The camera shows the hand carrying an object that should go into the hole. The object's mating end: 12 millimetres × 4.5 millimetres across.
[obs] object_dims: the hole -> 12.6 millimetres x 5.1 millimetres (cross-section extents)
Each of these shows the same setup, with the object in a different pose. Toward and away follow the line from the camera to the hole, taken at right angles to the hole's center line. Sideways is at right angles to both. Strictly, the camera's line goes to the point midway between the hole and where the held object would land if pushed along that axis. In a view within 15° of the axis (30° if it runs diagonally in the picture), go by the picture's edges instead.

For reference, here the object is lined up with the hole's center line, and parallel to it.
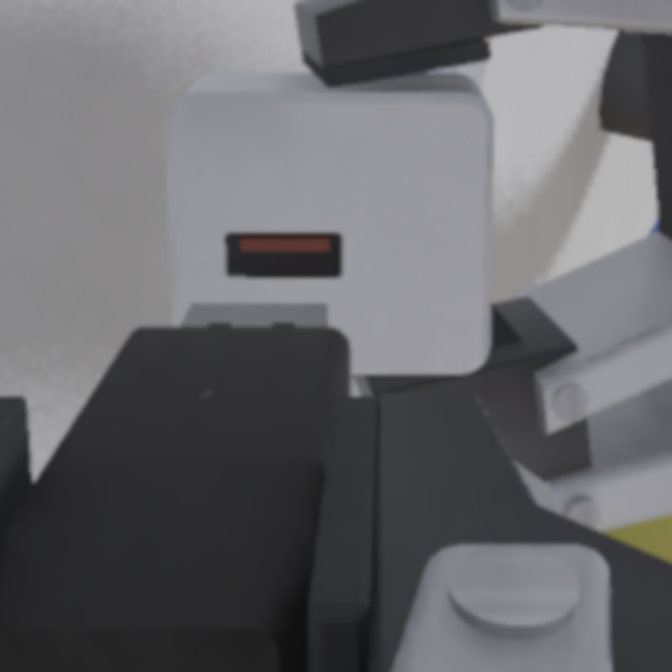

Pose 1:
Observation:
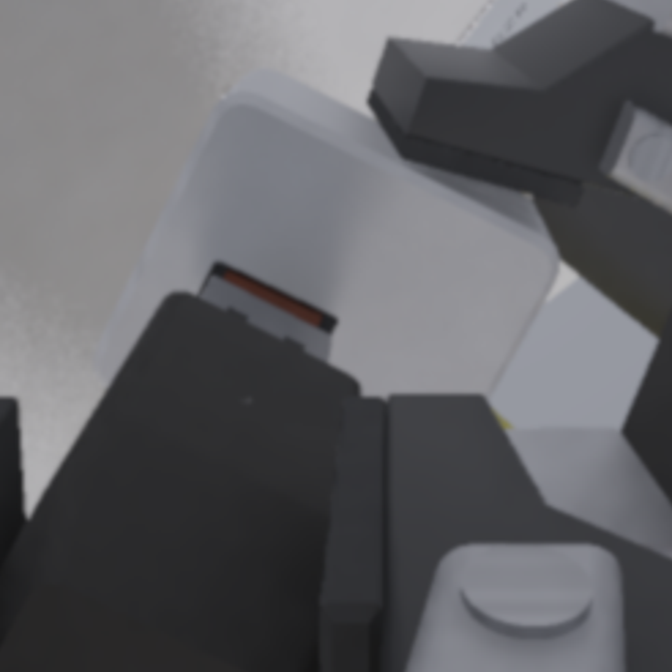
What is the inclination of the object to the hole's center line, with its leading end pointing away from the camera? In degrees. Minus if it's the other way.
0.0

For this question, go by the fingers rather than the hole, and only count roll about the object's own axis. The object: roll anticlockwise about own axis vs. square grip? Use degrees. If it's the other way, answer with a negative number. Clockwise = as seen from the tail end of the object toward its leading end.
-28.7

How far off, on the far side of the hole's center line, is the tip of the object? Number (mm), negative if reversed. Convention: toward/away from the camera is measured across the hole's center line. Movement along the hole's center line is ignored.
+0.2
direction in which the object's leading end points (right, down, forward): [-0.01, -0.18, 0.98]

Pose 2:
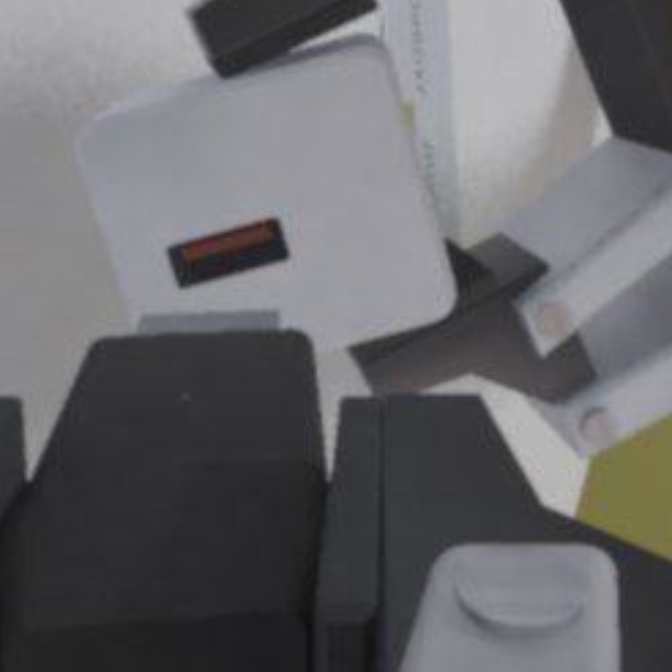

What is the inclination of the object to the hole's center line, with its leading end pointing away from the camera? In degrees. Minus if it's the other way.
+2.8

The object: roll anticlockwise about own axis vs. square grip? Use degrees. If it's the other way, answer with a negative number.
+0.1

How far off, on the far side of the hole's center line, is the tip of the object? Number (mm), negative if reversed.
+0.7
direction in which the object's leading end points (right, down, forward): [-0.13, -0.16, 0.98]

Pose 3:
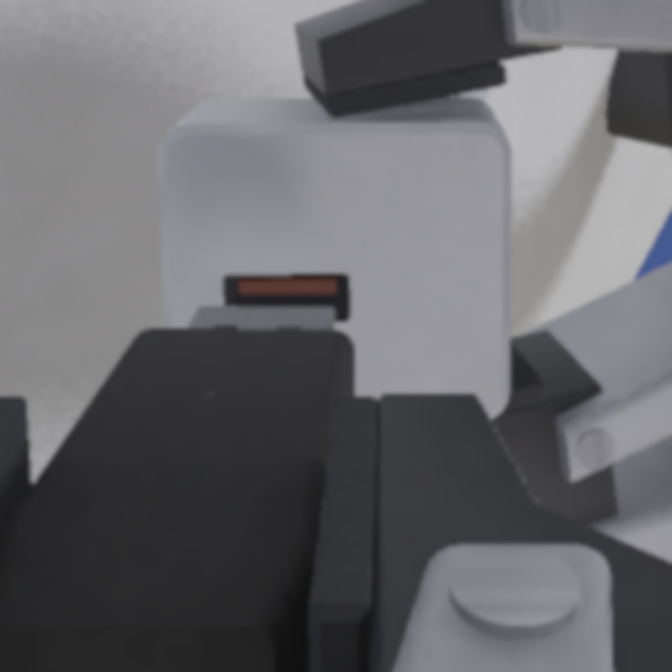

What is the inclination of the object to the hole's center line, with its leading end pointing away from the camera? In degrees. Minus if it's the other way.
+0.3

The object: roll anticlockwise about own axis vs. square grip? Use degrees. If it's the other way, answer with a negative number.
0.0

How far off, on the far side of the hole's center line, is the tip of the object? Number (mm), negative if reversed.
-1.2
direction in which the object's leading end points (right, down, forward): [0.00, -0.17, 0.99]

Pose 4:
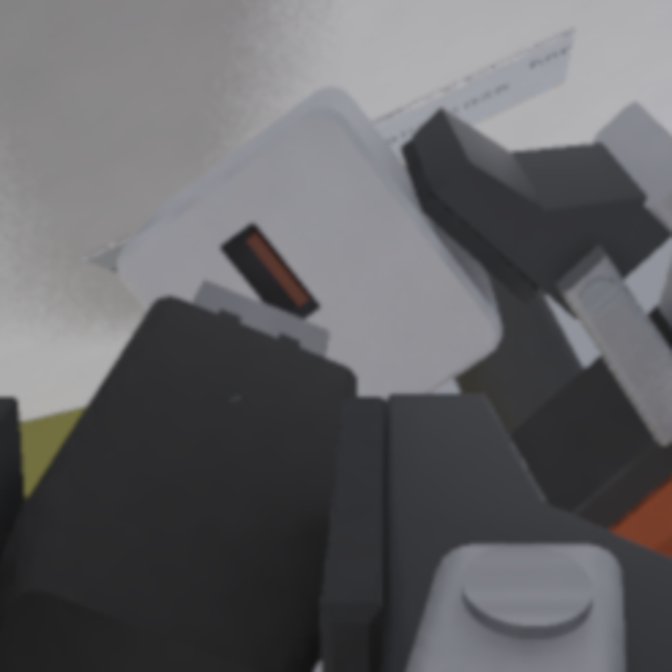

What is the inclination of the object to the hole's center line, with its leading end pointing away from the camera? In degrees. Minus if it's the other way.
0.0

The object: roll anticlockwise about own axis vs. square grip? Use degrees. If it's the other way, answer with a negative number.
-23.4

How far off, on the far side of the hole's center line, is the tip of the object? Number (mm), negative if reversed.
-4.3
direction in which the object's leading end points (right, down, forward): [-0.01, -0.18, 0.98]

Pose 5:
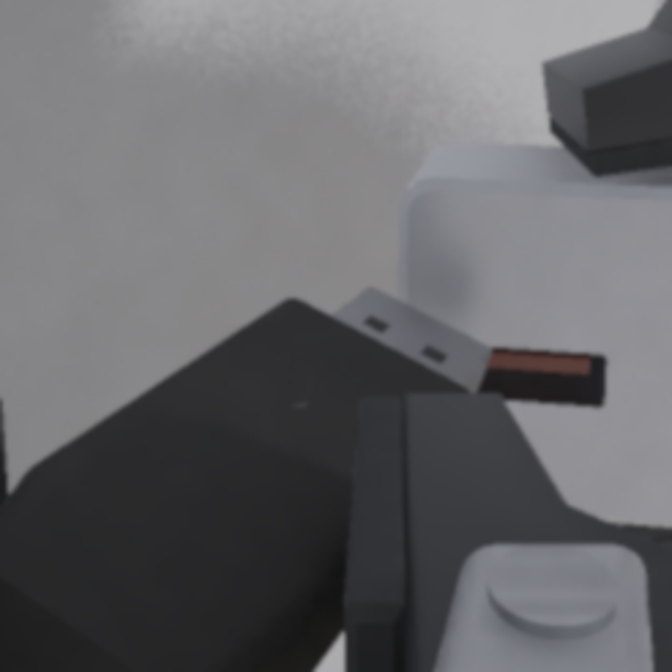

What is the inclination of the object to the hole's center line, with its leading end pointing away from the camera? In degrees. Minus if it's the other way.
-2.7

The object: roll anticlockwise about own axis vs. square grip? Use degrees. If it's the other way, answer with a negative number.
-18.9

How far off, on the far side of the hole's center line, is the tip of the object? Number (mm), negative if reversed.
-2.8
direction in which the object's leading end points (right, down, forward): [0.39, -0.17, 0.91]

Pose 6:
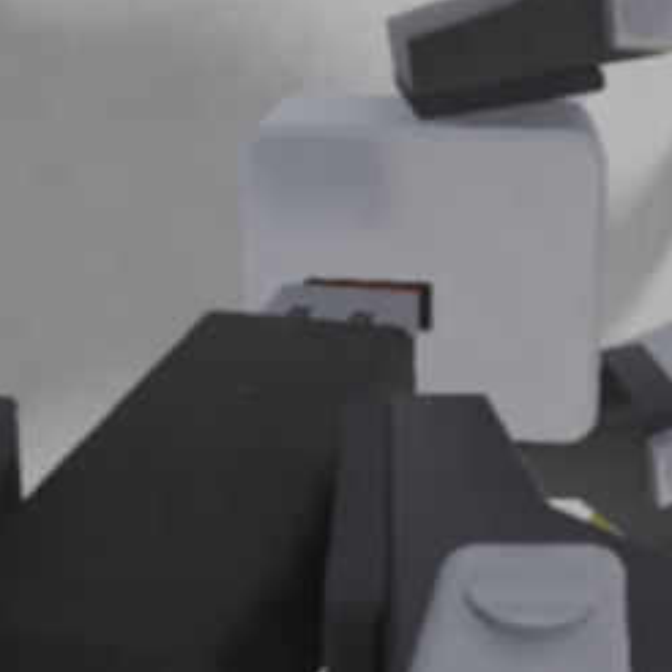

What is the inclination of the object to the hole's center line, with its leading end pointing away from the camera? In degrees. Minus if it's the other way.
-3.9

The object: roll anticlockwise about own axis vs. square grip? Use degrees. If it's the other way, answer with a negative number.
+1.0

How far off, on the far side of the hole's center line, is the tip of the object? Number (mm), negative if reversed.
-3.0
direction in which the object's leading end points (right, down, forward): [0.21, -0.23, 0.95]

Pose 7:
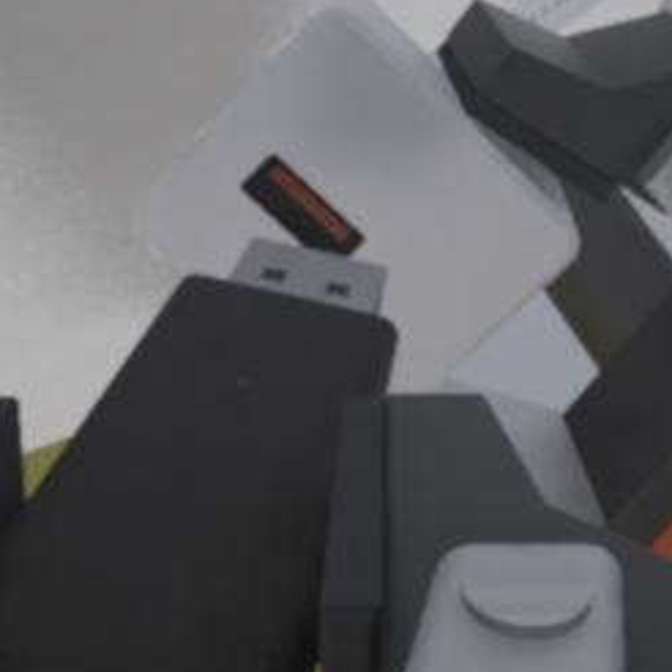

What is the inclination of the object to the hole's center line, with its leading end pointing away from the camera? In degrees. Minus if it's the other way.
-8.2

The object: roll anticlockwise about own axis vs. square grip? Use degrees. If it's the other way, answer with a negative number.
-9.8

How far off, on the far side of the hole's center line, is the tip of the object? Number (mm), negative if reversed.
+0.6
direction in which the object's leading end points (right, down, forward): [0.13, -0.33, 0.93]
